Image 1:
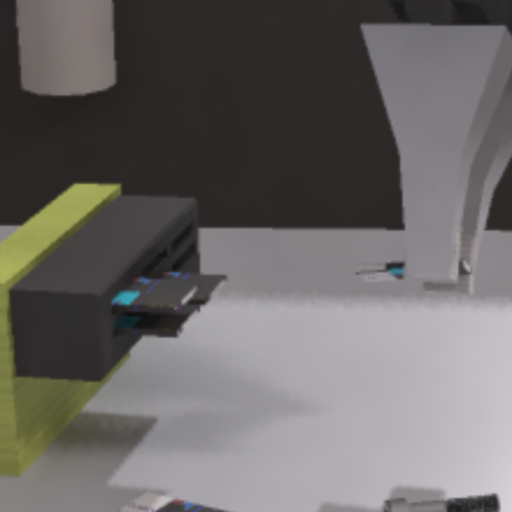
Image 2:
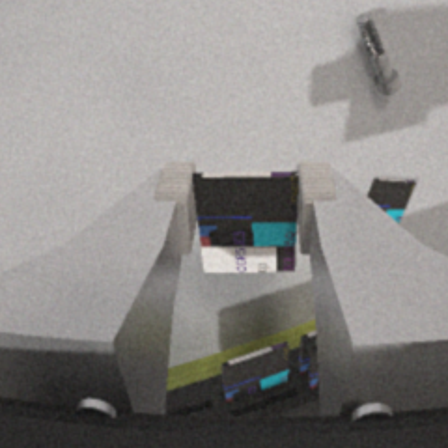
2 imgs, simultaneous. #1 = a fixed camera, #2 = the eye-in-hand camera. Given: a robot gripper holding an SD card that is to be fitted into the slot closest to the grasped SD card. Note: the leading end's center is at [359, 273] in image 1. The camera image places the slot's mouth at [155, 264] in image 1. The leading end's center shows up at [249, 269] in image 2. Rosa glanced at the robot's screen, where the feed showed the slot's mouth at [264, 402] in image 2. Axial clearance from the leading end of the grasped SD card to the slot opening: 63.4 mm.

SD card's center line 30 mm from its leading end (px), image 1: [459, 266]
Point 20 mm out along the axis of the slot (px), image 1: [217, 267]
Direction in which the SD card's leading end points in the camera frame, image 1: [-0.96, 0.04, 0.28]
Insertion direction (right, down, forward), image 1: [-0.95, -0.08, 0.30]
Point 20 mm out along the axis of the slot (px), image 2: [265, 368]
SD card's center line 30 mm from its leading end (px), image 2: [245, 181]
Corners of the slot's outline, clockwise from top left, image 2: [229, 411], [294, 387], [298, 393], [233, 417]
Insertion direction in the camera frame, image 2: [0.00, 0.87, 0.50]
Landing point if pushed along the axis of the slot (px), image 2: [252, 403]
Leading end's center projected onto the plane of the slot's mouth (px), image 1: [159, 264]

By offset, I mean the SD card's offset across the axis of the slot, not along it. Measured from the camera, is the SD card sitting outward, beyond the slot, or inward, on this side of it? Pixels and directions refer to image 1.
Outward

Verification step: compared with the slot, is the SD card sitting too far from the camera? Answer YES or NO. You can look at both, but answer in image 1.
YES

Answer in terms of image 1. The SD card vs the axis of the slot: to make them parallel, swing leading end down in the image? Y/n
No

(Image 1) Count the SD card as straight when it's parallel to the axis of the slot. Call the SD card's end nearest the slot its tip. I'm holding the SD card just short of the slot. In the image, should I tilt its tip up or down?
Up

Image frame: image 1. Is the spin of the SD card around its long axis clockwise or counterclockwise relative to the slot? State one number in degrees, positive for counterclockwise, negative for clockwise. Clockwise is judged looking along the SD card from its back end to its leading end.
-25

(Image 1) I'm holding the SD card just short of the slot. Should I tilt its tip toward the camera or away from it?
Away from the camera.

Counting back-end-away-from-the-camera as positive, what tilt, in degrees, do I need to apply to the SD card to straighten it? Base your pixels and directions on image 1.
-2 degrees

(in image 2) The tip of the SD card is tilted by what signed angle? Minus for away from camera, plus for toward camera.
-7°

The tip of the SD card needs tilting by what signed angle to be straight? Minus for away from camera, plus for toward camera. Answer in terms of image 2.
+7°

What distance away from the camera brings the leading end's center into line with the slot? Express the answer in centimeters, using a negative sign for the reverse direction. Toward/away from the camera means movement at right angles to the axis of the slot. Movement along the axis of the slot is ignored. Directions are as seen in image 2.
0.06
